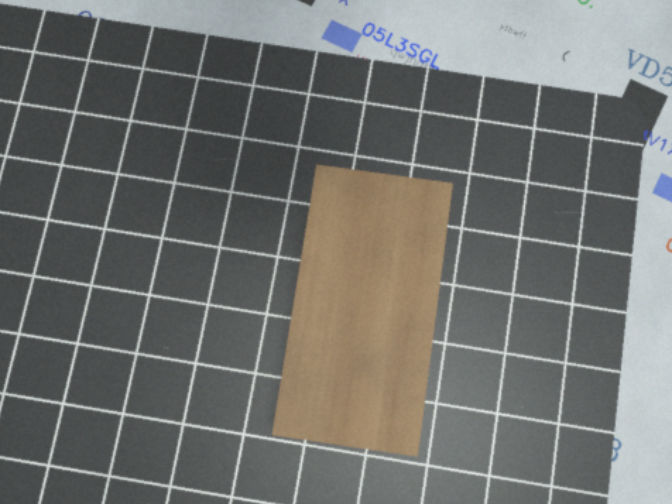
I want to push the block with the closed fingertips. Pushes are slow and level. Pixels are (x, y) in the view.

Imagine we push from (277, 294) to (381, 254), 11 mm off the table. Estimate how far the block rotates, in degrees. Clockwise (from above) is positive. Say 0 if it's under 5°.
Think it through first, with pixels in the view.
In the view, it goes mostly right.
The center of mass is at (364, 318). Projected to the push's height, it's at (364, 326).
The push's line passes above the center of mass.
Pushing right, above the center of mass, turns it clockwise.
Answer: 35
